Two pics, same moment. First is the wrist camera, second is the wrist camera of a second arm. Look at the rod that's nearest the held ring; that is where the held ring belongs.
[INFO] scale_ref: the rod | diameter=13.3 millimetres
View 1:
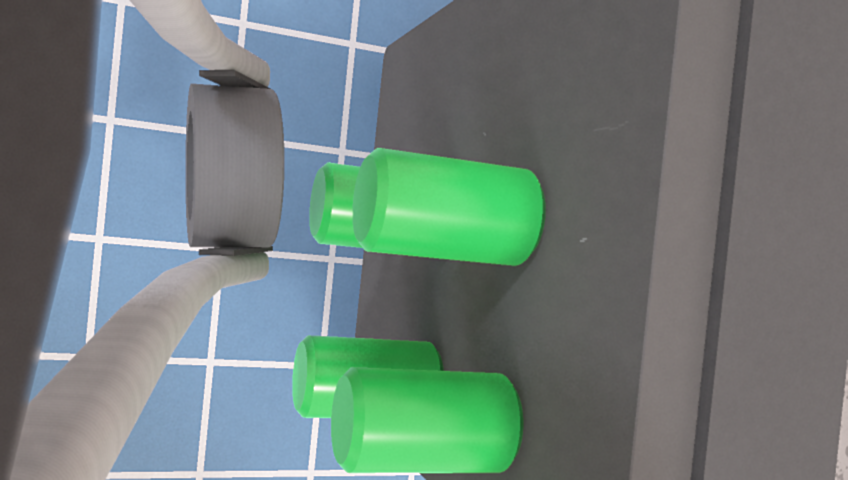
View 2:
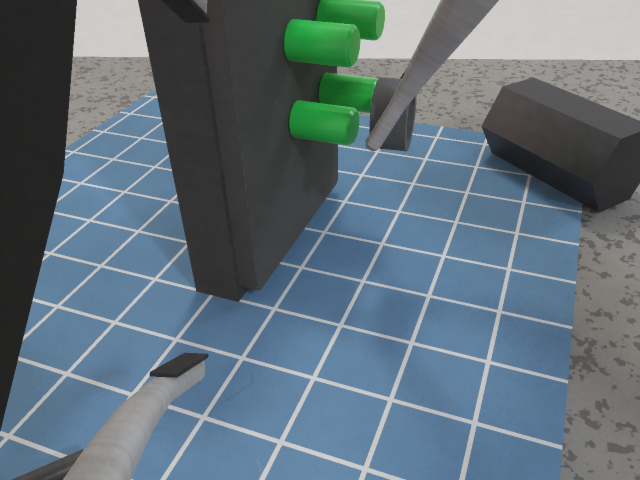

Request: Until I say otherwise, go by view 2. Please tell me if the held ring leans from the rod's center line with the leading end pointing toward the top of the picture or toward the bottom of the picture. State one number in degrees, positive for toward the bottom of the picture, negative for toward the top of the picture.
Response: 3
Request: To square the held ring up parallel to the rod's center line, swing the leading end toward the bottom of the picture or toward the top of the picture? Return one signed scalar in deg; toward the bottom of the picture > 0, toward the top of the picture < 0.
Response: -3
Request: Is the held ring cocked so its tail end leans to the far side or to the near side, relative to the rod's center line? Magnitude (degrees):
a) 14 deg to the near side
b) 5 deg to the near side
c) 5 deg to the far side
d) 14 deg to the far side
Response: c
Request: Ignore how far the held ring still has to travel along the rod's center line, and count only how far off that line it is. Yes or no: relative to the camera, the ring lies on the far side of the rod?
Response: No
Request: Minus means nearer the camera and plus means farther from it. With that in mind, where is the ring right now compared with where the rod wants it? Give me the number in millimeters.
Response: -7 mm
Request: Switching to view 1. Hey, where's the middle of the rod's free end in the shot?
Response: (317, 202)
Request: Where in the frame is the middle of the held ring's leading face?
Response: (270, 168)
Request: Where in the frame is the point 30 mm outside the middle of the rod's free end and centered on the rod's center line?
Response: (119, 179)
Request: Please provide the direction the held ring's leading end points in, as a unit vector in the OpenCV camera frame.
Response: [0.94, 0.00, 0.35]
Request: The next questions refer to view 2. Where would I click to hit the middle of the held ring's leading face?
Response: (376, 113)
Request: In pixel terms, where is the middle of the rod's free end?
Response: (354, 127)
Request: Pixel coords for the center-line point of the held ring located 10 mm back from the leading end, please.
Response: (406, 115)
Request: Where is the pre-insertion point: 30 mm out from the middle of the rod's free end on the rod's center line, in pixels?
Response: (438, 139)
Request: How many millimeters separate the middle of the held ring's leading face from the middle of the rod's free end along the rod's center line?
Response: 9 mm
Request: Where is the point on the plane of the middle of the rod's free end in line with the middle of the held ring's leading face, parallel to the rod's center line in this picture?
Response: (350, 109)
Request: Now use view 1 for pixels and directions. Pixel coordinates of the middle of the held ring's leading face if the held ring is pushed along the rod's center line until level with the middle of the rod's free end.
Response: (331, 176)
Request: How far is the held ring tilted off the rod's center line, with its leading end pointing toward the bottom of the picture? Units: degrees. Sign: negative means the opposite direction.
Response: -5
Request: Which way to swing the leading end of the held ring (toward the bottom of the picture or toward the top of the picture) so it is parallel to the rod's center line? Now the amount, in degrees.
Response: down, 5 deg
